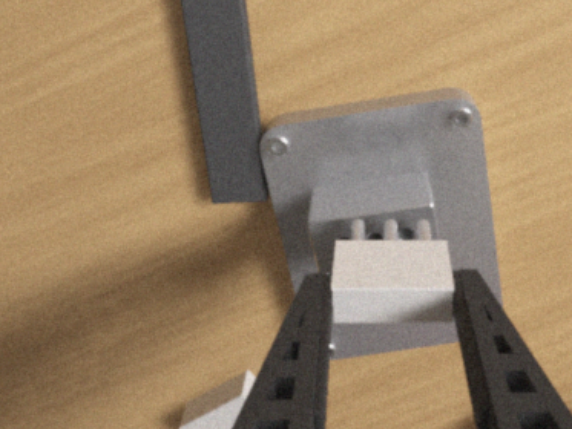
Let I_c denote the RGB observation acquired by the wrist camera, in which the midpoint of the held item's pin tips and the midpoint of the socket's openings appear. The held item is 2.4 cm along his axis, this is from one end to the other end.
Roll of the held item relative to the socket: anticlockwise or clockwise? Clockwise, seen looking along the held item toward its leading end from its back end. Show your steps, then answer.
Across its leading end, its midline runs from [352, 224] to [428, 224]
Matched to the socket, that would run from [352, 229] to [428, 220]
So it's rolled about 8° clockwise
=> Clockwise
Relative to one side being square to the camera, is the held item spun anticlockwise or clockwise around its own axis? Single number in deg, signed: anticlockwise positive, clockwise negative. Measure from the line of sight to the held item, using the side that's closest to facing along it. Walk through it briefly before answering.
Across its leading end, its midline runs from [352, 224] to [428, 224]
Square to the camera, that would run from [352, 225] to [428, 224]
So it's rolled about 1° clockwise
=> -1
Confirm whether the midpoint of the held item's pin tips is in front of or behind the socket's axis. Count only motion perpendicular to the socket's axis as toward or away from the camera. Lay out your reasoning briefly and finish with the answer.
Leading end at [390, 224], socket at [375, 240]
Gap along the axis ≈ 3.8 mm
Pushed straight in, it lands at [389, 214]
Its miss has a component of 25.3 px toward the viewer
Scale that way ≈ 3.3 px/mm
Offset = 25.3 / 3.3 = 7.7 mm
=> In front
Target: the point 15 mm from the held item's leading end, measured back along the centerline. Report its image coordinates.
[391, 271]
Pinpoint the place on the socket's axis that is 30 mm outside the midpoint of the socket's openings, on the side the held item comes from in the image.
[379, 342]
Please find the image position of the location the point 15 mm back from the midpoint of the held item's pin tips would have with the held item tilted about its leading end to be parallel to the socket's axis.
[394, 269]
